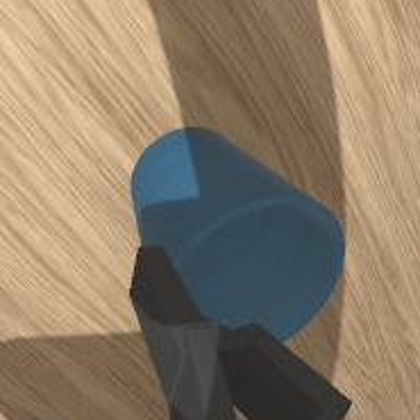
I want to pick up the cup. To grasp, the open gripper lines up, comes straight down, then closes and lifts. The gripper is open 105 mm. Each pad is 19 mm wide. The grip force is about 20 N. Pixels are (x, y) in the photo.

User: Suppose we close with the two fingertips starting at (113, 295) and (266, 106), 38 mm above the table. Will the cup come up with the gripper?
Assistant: Yes.
